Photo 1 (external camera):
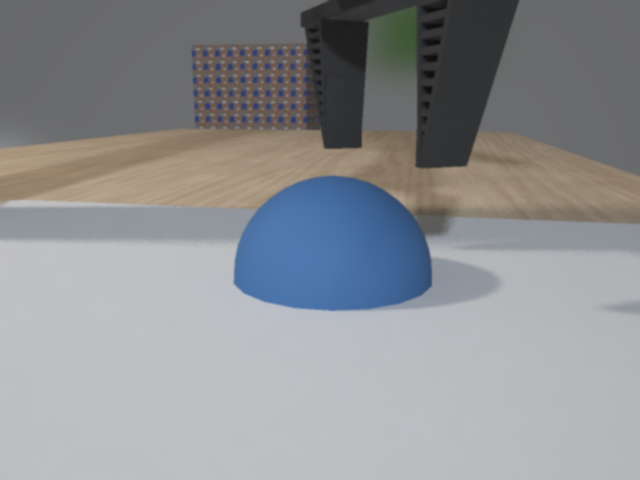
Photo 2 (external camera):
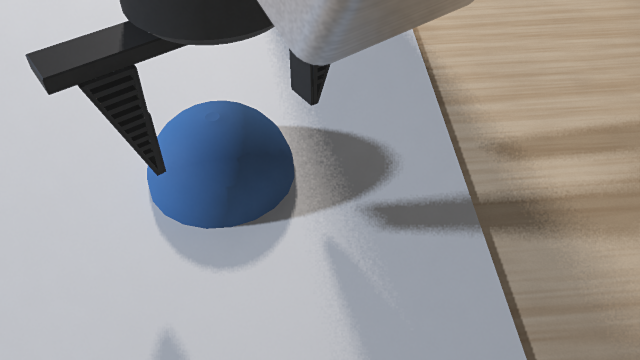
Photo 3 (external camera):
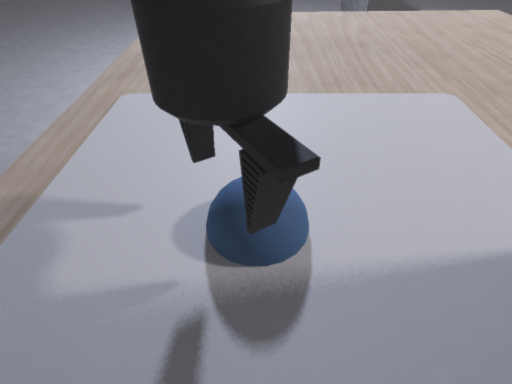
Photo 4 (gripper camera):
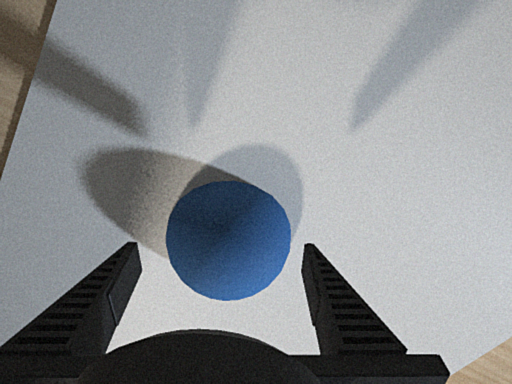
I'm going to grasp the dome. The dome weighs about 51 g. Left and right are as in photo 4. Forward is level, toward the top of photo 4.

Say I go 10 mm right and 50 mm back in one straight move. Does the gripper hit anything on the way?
No
